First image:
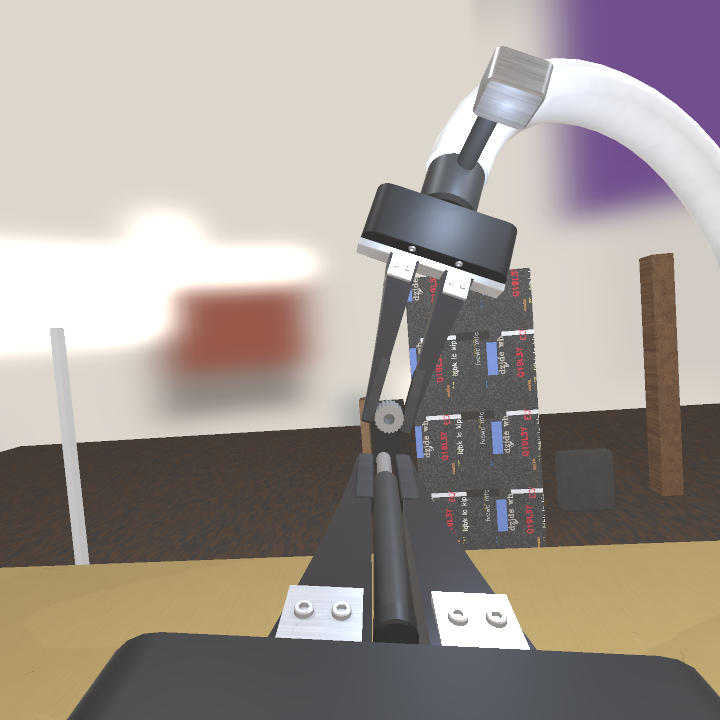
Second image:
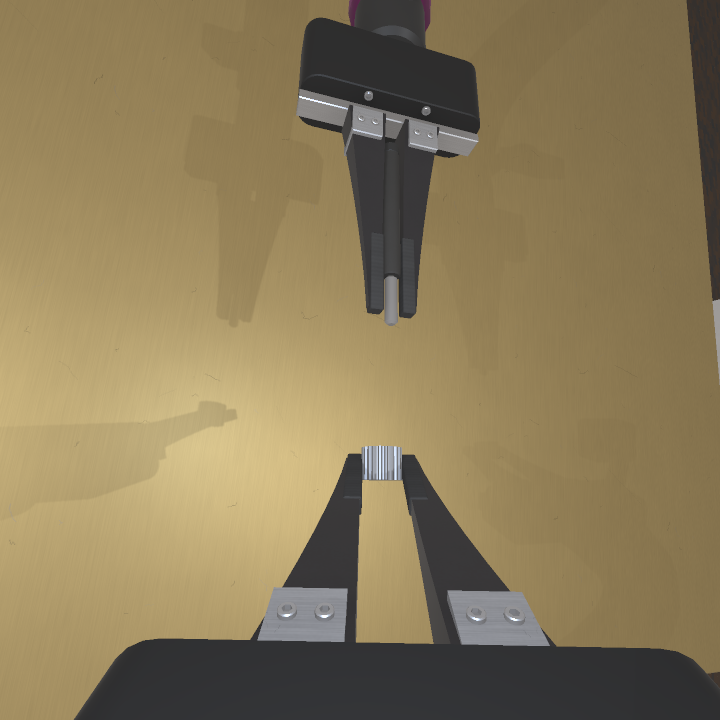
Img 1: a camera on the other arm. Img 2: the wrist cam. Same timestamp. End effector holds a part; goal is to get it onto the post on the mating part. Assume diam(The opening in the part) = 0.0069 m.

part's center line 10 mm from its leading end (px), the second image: [381, 470]
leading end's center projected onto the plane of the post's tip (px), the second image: [381, 322]
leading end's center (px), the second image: [381, 447]
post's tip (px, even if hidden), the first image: [383, 457]
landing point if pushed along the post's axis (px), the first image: [394, 456]
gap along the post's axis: 60.6 mm
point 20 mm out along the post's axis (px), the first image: [382, 442]
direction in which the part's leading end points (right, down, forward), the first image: [-0.03, 0.16, -0.99]
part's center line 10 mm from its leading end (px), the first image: [388, 414]
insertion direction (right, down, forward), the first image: [-0.03, 0.16, -0.99]
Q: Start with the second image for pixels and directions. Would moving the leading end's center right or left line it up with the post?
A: right
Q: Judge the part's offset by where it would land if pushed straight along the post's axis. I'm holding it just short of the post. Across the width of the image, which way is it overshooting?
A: To the left.
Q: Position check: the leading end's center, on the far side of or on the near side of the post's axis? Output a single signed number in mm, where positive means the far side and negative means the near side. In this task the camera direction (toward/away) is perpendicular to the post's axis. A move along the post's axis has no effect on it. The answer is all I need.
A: -2.2
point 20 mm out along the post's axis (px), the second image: [391, 363]
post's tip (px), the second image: [391, 324]
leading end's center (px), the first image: [389, 419]
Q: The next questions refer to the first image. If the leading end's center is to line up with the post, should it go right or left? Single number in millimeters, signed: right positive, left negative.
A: -5.2
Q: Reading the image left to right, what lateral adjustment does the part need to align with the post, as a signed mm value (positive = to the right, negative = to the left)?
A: -5.2 mm
